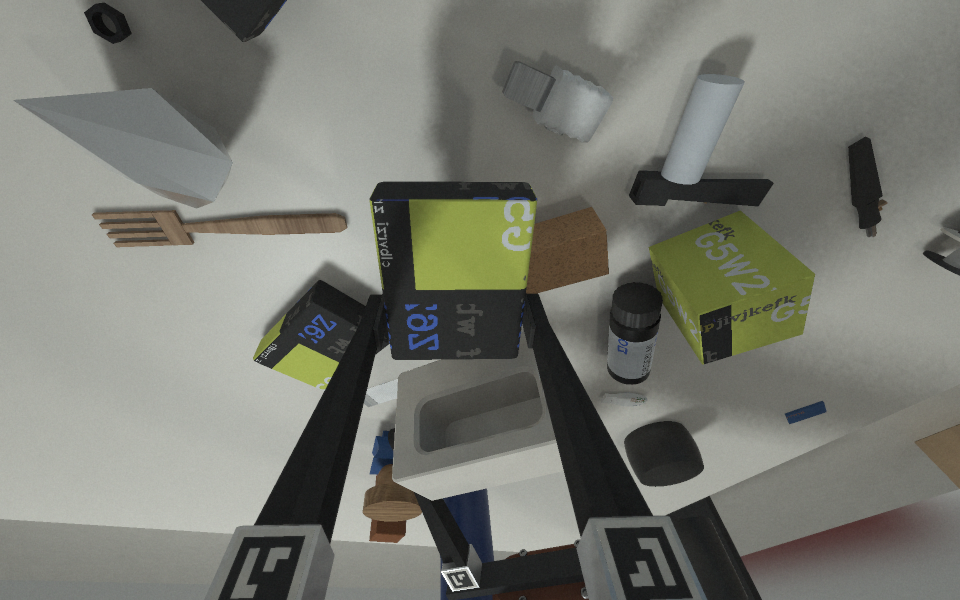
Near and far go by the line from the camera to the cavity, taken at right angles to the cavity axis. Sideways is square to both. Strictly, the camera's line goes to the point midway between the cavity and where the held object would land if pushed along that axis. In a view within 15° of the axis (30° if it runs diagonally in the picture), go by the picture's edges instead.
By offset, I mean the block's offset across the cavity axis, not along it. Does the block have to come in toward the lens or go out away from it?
in

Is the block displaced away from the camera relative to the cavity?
Yes

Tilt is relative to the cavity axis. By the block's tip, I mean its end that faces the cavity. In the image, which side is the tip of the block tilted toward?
Left

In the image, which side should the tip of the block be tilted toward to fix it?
Right

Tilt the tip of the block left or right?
Right

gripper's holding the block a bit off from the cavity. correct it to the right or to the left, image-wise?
to the left

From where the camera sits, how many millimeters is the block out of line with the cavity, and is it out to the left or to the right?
13.0 mm, to the right
